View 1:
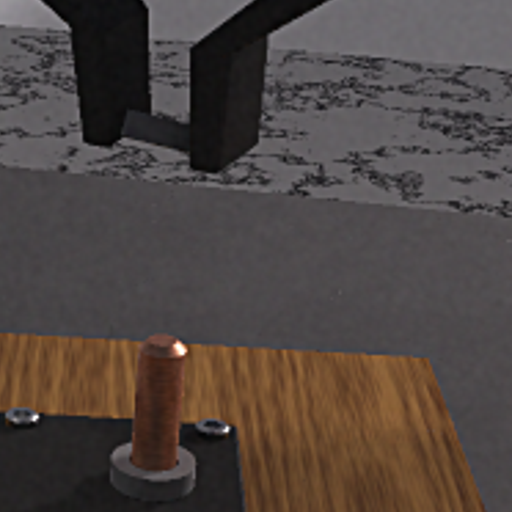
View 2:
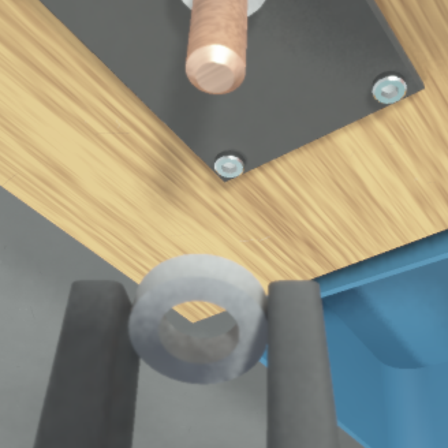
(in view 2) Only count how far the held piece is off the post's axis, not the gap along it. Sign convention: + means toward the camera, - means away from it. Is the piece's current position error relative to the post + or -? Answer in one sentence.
The error is -.
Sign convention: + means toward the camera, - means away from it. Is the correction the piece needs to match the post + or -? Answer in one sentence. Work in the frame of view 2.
The correction is +.
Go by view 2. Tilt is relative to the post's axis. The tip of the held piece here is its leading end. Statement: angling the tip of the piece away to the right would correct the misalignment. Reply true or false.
false
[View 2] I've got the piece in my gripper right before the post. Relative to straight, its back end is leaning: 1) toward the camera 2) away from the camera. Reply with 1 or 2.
1
